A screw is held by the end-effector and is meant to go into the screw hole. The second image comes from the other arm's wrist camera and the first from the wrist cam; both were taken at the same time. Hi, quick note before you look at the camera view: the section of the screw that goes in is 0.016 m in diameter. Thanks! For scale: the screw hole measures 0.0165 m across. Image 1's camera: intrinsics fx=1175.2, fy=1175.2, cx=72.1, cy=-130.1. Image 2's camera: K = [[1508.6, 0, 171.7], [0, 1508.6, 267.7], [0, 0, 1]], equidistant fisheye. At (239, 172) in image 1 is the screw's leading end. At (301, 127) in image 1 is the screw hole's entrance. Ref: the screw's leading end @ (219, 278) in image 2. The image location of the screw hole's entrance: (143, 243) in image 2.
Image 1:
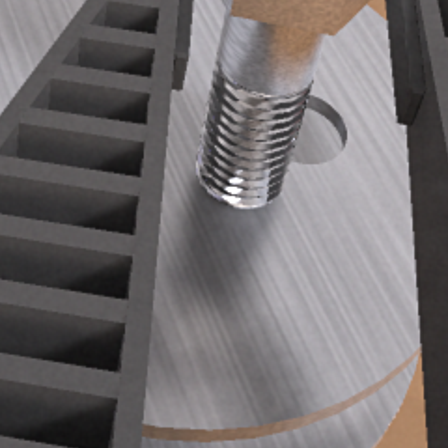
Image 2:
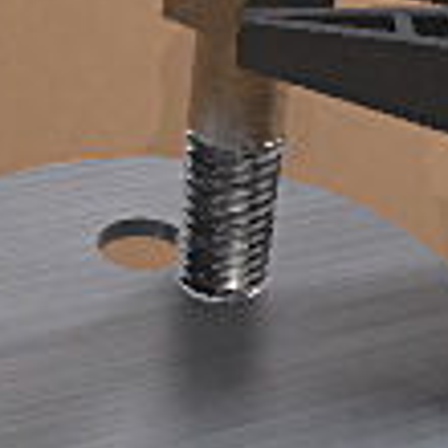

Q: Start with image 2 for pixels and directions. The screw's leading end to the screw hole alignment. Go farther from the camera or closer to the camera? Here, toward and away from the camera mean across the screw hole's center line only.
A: farther
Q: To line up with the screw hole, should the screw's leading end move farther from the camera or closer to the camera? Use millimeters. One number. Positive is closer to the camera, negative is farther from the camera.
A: -11.0
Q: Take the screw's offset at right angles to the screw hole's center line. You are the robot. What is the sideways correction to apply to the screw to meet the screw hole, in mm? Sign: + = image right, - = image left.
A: -13.4 mm
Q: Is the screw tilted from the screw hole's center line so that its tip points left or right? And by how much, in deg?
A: left, 0.9°
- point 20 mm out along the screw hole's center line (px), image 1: (324, 53)
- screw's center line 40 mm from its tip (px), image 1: (277, 13)
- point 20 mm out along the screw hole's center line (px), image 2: (149, 144)
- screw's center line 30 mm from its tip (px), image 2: (236, 123)
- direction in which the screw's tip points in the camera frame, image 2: [-0.07, 0.81, 0.58]
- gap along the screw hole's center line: 1.4 mm
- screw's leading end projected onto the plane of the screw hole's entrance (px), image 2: (218, 285)
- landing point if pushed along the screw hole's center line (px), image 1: (238, 177)
